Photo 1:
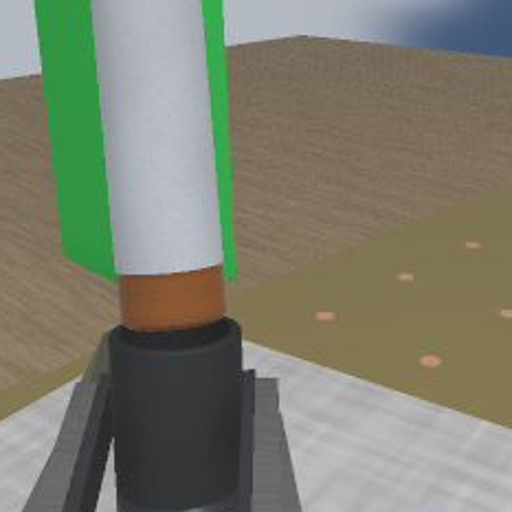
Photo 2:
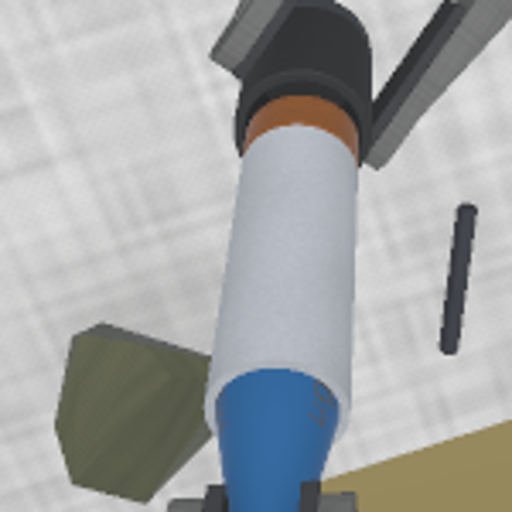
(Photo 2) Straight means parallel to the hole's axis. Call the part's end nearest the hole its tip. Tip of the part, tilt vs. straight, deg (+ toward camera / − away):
7°
